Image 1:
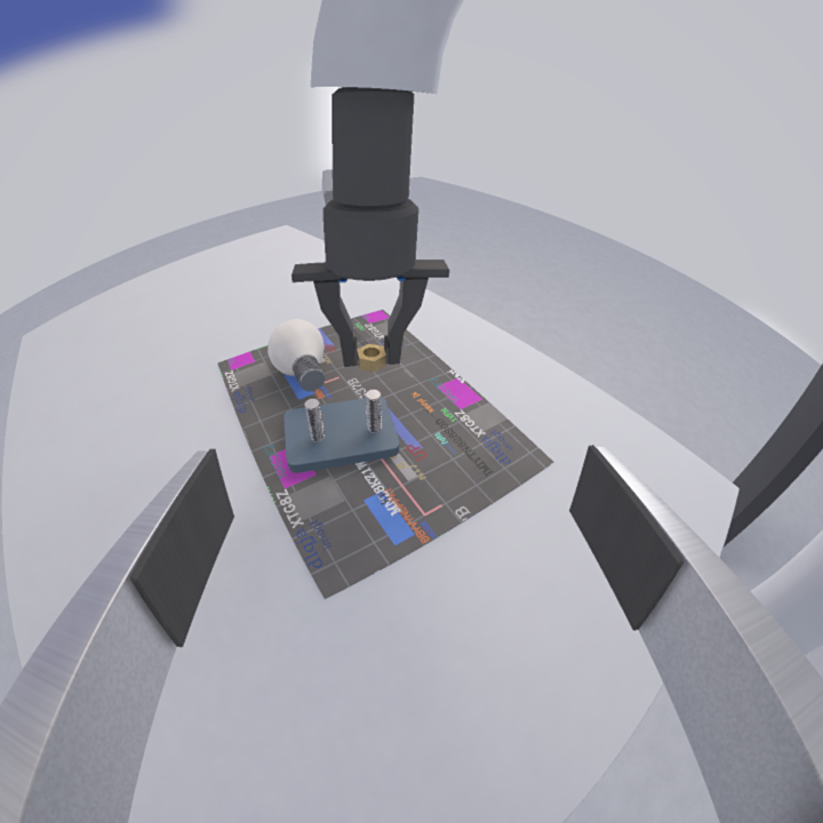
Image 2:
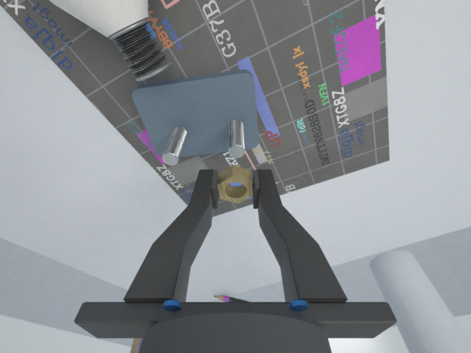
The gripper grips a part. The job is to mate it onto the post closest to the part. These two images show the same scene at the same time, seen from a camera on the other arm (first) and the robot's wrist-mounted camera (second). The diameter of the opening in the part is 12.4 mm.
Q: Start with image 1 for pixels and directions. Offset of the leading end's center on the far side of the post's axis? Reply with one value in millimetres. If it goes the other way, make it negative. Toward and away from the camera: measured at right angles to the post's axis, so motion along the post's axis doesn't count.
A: 1

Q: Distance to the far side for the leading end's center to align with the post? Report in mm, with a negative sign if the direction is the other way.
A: -1

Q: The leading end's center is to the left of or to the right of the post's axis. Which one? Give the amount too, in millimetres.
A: Left, 1 mm
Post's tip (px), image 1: (373, 394)
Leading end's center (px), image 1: (371, 363)
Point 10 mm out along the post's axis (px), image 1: (373, 384)
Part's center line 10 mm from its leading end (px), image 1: (371, 352)
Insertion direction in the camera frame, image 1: [-0.05, 0.71, 0.70]
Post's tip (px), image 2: (236, 151)
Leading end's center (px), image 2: (235, 178)
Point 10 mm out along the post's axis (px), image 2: (236, 160)
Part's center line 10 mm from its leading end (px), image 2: (235, 190)
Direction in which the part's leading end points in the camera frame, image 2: [0.00, -0.65, 0.76]
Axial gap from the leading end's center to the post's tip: 30 mm
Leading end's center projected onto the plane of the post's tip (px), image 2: (235, 150)
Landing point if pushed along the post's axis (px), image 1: (372, 393)
